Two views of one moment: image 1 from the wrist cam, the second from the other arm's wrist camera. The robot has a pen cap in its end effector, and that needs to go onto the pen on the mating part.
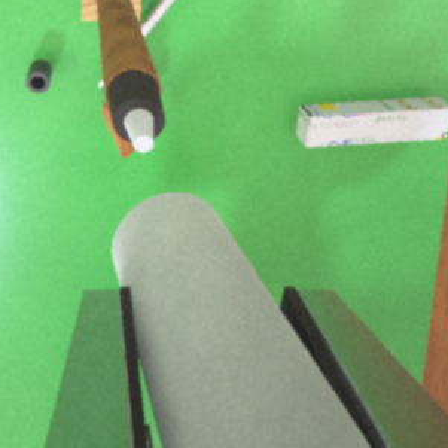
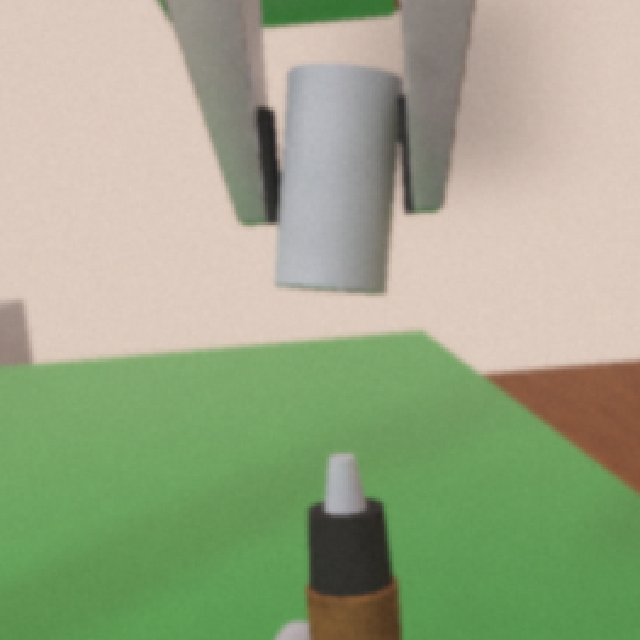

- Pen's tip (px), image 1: [143, 144]
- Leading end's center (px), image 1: [167, 241]
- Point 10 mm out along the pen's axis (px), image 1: [149, 173]
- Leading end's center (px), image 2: [330, 290]
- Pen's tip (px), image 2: [341, 457]
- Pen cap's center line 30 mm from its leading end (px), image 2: [343, 108]
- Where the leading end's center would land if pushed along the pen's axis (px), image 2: [343, 454]
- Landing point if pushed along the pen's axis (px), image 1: [144, 136]
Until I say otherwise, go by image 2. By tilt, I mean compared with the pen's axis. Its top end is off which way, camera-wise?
Away from the camera.
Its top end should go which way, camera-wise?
Toward the camera.
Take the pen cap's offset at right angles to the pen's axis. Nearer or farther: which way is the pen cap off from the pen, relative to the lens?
Farther
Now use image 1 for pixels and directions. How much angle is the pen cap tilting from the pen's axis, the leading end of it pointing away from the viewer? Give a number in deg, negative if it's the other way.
5.2
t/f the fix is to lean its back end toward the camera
false
